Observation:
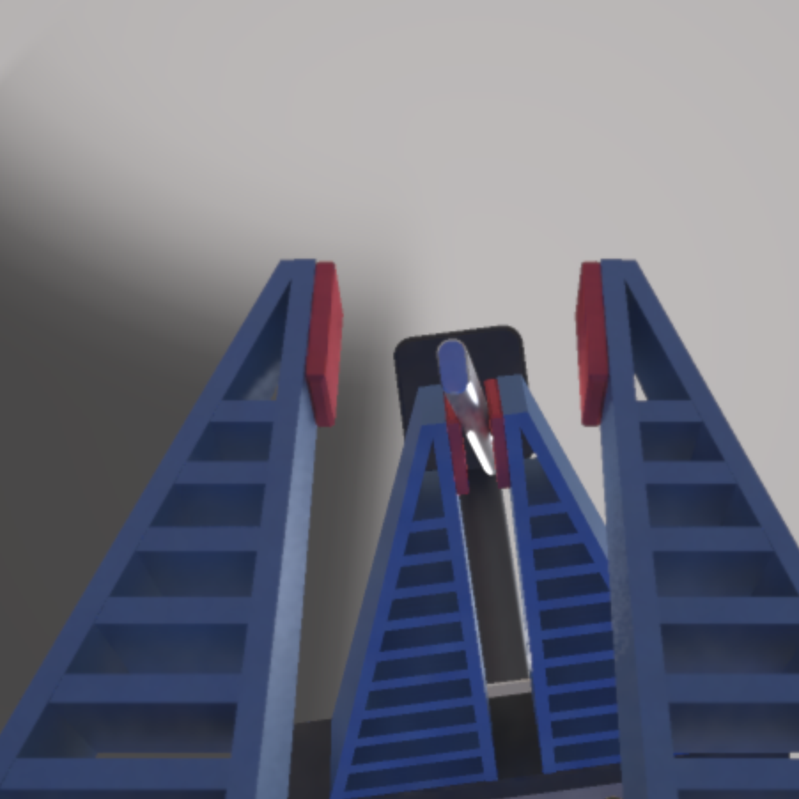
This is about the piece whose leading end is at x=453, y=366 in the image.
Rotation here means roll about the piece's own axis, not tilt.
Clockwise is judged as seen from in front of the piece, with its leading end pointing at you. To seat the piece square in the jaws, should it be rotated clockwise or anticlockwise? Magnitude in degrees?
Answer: anticlockwise, 0.7°
